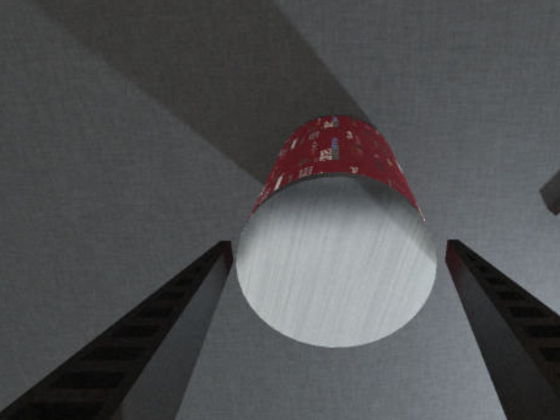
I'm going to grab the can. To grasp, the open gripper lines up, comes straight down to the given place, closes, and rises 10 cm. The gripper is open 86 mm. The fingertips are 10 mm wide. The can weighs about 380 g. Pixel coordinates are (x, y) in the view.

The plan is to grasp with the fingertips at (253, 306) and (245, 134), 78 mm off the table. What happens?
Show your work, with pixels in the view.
Way in: clear.
The fingers overlap it by 32 mm from their tips.
They meet a corner or a slope.
That's too steep for friction to hold.
Answer: It slips out as the fingers close.
